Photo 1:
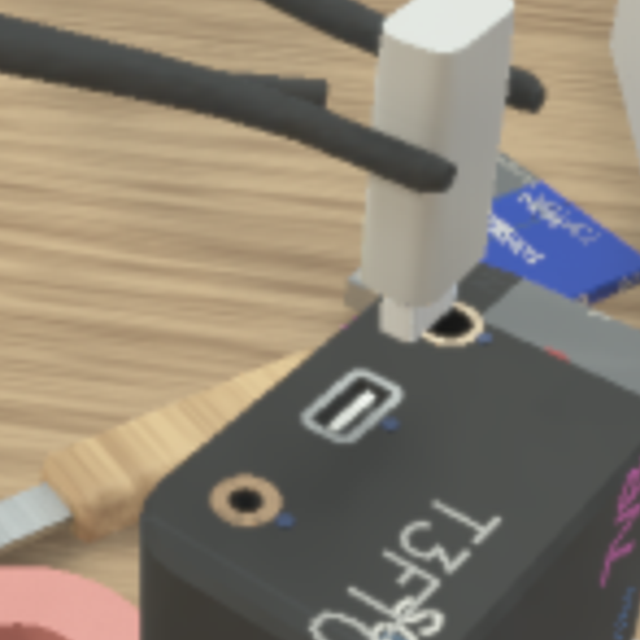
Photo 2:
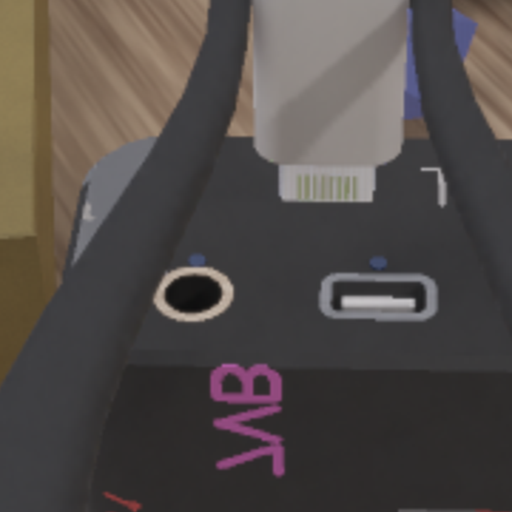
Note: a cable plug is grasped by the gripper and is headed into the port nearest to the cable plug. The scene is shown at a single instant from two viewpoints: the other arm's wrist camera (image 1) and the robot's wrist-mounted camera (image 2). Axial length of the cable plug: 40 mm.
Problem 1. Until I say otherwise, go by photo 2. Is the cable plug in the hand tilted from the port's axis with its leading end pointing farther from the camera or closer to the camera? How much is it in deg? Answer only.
0 degrees
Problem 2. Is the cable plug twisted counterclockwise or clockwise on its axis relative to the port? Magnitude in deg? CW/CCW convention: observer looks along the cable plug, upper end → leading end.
1 degree counterclockwise
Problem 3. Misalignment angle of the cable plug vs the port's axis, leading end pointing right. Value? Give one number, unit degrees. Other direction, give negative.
-1
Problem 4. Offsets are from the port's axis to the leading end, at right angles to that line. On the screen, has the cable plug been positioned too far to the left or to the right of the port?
It has been positioned too far to the left.
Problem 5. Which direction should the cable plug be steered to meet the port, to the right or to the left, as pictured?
It should be steered to the right.
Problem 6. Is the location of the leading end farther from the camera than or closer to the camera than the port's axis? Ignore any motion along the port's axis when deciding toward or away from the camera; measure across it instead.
Farther
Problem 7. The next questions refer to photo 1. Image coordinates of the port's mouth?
[352, 406]
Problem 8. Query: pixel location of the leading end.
[417, 316]
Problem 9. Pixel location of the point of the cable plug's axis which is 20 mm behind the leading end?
[432, 174]
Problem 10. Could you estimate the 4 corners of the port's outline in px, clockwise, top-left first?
[308, 419], [360, 374], [395, 392], [344, 439]
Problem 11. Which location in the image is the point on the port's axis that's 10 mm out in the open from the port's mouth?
[359, 341]
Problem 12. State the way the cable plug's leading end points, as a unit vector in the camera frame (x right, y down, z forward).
[0.01, 0.79, 0.61]
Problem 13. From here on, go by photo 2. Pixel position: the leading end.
[327, 189]
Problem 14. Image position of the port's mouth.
[378, 296]
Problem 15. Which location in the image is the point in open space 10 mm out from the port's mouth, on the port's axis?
[379, 230]
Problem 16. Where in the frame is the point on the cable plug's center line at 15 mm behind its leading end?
[329, 81]
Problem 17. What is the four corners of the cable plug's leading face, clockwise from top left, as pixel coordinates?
[281, 176], [372, 177], [373, 204], [280, 202]
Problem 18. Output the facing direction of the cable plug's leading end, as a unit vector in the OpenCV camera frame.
[0.01, 0.77, 0.64]
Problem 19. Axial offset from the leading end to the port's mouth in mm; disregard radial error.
12.3 mm
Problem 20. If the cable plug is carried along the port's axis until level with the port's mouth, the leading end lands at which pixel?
[327, 271]
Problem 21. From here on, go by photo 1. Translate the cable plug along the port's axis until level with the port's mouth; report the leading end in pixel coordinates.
[407, 396]
